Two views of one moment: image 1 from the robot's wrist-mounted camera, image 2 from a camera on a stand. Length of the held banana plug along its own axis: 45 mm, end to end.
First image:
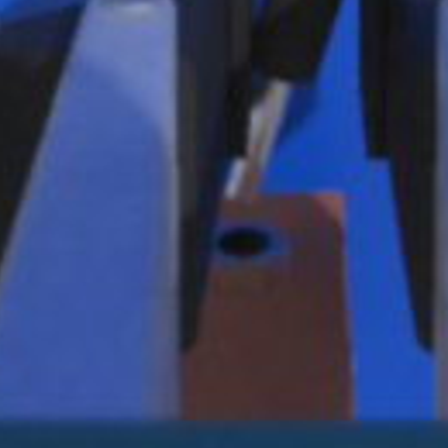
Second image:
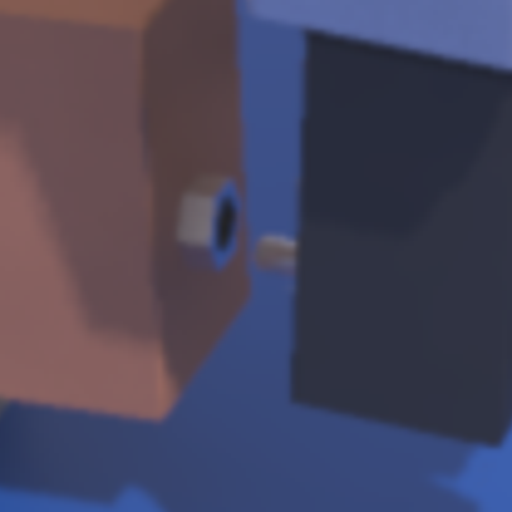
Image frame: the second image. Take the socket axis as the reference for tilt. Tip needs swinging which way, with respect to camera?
Toward the camera.
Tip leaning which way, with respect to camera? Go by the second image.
Away from the camera.
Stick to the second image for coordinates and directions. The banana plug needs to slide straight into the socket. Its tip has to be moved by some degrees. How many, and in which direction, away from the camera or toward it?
16 degrees, toward the camera.
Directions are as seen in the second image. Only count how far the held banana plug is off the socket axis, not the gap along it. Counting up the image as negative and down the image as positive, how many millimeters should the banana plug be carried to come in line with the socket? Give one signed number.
-2.6 mm
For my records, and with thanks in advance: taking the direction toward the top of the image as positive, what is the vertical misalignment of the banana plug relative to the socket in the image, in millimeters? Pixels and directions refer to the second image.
-2.6 mm
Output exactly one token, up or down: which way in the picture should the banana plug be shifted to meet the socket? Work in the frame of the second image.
up
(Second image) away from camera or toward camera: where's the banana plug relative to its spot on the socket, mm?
away from camera, 2.1 mm
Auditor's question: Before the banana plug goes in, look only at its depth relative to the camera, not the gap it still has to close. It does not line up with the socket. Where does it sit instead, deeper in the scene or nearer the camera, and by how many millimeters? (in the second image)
Deeper in the scene, 2.1 mm
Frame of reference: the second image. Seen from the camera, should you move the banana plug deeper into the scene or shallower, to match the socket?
Shallower
